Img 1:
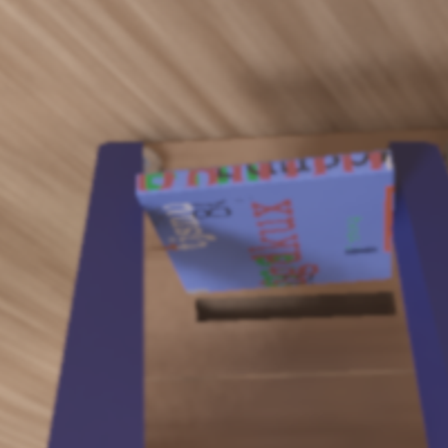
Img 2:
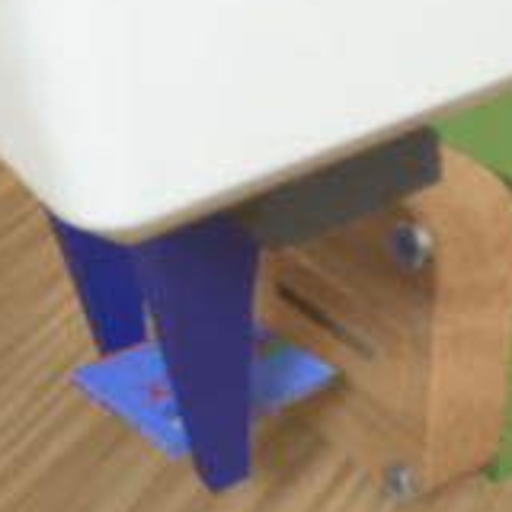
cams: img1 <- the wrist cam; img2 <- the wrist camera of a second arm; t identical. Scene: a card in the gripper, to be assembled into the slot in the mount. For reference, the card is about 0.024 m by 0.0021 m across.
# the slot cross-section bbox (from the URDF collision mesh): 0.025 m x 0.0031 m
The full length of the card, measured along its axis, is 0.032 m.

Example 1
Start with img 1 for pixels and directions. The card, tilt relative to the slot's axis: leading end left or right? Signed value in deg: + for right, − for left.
+5
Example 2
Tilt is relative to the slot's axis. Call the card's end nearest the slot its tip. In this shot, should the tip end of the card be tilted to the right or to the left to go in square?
It should be tilted to the left.
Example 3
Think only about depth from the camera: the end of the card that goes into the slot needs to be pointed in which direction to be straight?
Toward the camera
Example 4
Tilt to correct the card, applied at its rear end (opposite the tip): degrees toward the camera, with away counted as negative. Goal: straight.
-7°
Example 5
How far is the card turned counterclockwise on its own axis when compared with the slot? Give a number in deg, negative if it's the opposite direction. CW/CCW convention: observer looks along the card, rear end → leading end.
0
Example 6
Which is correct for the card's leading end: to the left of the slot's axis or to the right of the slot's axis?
Left
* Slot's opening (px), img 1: [294, 306]
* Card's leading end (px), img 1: [287, 277]
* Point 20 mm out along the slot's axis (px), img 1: [300, 234]
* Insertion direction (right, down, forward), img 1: [0.08, 0.64, 0.77]
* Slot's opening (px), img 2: [322, 320]
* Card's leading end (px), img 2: [282, 343]
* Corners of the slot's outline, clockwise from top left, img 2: [275, 278], [372, 348], [371, 364], [276, 294]
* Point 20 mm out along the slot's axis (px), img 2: [219, 365]
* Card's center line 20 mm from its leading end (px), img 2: [183, 385]
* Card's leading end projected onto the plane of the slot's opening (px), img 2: [326, 323]
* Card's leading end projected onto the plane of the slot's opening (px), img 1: [285, 307]
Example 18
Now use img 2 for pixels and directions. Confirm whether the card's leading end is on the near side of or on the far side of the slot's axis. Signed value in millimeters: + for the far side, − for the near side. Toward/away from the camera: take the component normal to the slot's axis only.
-0.9
